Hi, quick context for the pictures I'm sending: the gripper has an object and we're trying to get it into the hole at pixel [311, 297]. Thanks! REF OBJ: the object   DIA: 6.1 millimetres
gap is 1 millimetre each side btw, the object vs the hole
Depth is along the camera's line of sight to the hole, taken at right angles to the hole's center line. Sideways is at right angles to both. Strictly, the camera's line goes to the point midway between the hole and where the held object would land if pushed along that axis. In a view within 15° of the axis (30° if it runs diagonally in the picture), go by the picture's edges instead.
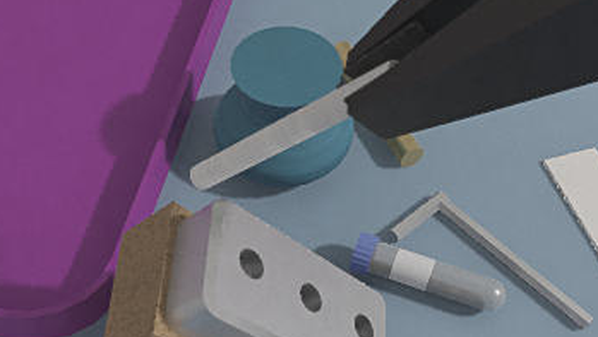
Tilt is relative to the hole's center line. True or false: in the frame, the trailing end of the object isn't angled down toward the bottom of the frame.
False

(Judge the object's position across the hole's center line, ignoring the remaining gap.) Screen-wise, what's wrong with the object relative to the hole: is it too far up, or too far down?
It's too far up on the screen.

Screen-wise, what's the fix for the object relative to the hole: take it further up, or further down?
Take it further down on the screen.

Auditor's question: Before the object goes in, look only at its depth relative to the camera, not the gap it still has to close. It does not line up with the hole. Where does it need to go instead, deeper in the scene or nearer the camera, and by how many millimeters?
Deeper in the scene, 18.6 mm

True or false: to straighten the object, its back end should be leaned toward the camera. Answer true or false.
false
